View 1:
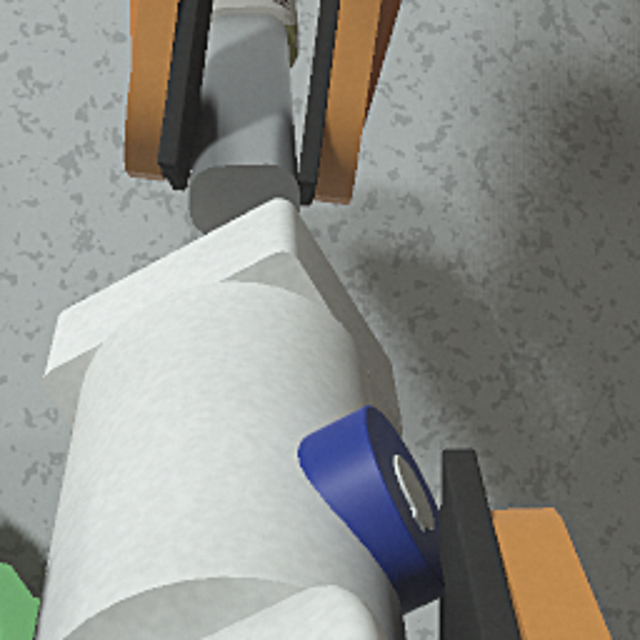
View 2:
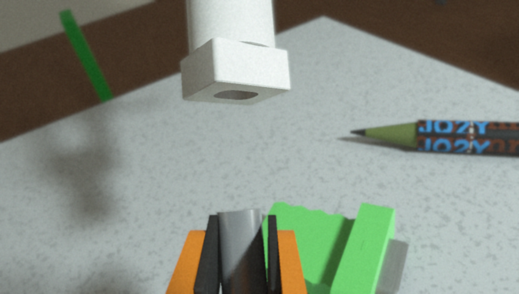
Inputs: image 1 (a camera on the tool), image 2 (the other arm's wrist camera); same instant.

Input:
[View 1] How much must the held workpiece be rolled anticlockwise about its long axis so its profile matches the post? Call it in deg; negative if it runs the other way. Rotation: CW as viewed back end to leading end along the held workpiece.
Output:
-28

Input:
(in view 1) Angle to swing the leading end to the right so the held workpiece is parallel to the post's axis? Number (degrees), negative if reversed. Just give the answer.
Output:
0

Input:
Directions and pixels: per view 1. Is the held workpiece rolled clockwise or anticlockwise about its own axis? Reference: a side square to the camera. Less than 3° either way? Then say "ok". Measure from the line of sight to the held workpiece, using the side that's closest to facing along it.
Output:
anticlockwise

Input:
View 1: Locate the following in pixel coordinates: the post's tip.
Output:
(244, 202)

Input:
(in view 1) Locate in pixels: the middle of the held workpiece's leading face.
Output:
(226, 343)

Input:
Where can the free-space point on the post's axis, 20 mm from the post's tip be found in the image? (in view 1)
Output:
(244, 297)

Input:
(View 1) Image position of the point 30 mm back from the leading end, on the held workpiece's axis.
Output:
(220, 578)

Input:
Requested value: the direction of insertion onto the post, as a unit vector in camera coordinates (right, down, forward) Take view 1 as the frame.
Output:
[-0.02, -0.39, 0.92]

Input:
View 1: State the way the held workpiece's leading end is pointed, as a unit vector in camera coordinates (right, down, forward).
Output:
[-0.02, -0.39, 0.92]

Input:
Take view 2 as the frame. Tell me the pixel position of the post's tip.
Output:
(238, 210)

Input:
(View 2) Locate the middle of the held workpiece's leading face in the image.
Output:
(236, 95)

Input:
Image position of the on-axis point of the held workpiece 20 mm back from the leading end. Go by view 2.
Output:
(230, 17)

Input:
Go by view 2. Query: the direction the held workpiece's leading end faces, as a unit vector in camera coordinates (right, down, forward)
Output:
[0.08, 0.99, -0.11]

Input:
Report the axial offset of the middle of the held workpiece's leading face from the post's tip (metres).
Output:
0.028 m

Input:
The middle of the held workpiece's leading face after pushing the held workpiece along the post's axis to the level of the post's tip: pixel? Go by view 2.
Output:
(244, 209)

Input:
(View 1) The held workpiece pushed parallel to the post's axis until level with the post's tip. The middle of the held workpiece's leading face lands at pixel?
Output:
(229, 203)
